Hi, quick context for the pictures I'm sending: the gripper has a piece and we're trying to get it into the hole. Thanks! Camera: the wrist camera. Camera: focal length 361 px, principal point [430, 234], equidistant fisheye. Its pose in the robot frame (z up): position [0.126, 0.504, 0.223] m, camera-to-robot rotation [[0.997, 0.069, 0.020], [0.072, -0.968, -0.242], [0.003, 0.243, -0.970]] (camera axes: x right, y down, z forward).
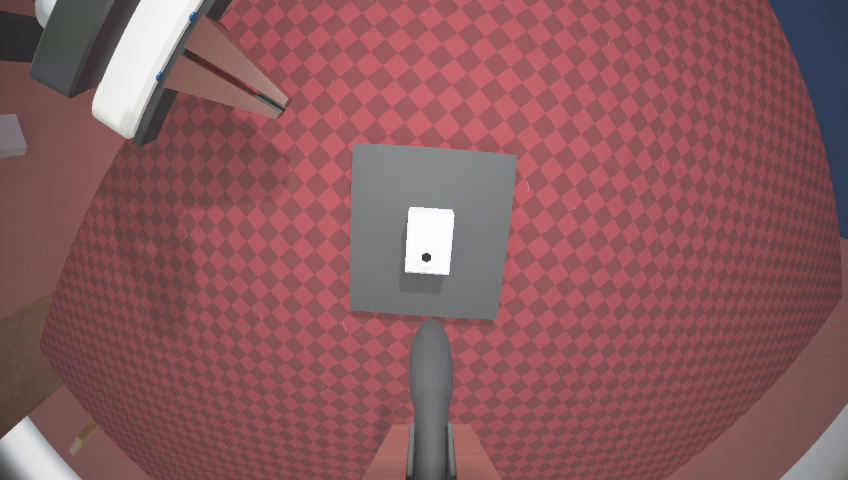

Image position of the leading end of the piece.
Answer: [430, 323]
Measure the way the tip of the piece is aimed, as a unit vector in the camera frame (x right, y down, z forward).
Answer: [0.00, -0.24, 0.97]
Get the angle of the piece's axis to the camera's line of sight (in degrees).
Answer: 28.1°
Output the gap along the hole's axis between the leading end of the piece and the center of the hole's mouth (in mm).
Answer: 60 mm
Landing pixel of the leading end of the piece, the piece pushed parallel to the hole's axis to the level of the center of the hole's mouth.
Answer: [430, 273]
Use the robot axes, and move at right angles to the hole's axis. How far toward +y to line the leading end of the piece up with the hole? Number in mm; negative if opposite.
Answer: 9
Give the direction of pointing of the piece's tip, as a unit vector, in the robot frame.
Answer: [0.00, 0.00, -1.00]
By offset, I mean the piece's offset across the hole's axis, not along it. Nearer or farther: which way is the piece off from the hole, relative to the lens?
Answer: Farther
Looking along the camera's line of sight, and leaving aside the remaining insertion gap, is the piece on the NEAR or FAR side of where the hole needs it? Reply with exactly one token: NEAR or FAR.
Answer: FAR
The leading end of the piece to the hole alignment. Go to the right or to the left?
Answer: left
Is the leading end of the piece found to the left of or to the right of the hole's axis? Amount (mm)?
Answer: right, 2 mm
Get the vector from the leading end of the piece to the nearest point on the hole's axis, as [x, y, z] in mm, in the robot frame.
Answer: [-2.9, 9.2, 0.0]
